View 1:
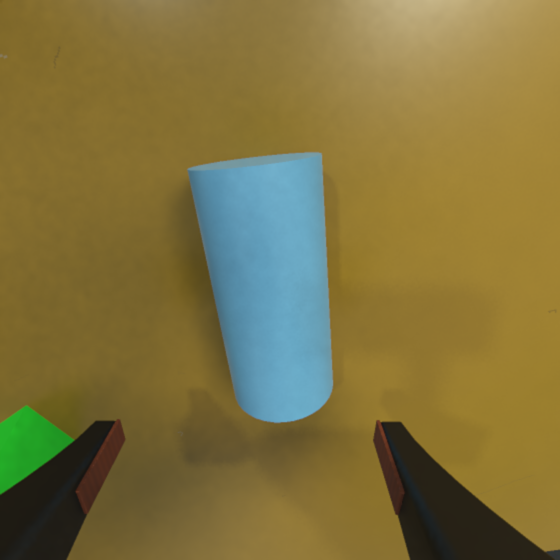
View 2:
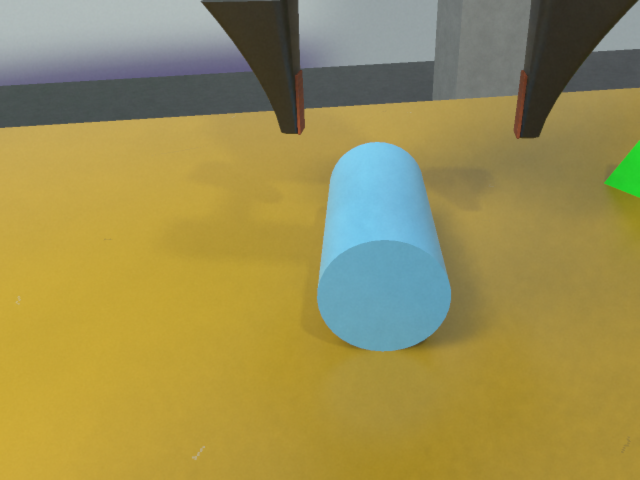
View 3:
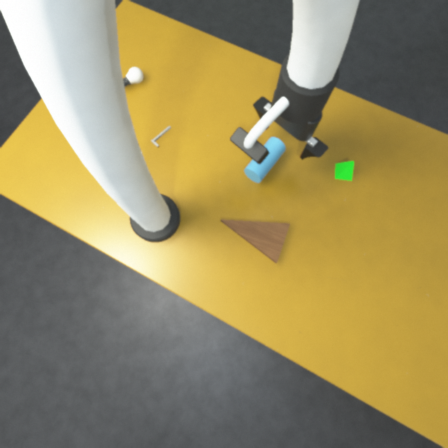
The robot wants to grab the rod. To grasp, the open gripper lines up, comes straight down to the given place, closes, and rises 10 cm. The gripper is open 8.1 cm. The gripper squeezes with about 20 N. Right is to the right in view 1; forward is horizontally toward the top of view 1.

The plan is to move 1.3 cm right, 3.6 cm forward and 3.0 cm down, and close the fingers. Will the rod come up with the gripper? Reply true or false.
true

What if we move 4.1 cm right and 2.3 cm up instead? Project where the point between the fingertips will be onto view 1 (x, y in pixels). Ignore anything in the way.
(400, 502)
